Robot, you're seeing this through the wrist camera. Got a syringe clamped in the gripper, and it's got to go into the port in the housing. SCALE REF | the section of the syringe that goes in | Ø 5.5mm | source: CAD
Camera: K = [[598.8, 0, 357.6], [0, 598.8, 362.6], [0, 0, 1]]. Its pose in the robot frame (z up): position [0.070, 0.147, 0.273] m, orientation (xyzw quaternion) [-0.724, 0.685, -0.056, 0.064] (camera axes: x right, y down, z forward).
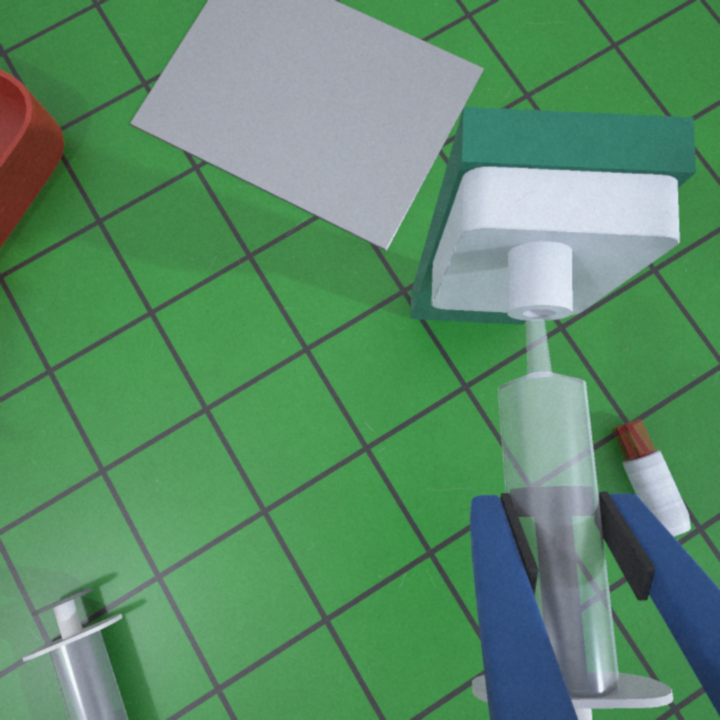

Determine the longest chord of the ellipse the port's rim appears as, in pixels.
32 px
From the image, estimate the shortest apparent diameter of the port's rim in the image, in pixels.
8 px
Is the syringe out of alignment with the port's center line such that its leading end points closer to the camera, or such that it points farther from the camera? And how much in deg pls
farther, 4°
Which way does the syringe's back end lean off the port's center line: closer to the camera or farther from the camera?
closer
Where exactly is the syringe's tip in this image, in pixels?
(534,321)
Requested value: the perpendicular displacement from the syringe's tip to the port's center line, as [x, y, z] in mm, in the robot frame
[0.0, -1.2, -0.6]
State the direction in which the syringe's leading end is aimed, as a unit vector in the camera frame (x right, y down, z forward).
[-0.01, -0.97, 0.26]
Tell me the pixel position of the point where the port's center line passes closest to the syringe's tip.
(539,322)
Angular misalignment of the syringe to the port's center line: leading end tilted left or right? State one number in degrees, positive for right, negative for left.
-5
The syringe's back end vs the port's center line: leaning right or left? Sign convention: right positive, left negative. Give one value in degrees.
5
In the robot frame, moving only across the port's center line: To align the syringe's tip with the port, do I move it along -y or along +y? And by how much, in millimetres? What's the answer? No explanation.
-y, 1.2 mm
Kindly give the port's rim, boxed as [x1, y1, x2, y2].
[523, 309, 555, 317]
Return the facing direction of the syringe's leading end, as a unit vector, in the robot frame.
[0.99, 0.07, -0.09]
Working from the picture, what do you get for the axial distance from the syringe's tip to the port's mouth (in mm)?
2.3 mm
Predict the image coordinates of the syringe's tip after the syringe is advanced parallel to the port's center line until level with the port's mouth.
(535,312)
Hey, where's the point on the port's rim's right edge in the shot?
(555,313)
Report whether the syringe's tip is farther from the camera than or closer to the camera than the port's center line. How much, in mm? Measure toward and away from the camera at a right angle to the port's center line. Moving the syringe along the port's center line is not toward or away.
closer, 0.9 mm
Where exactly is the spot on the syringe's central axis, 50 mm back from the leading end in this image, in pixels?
(554,537)
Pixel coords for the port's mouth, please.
(539,313)
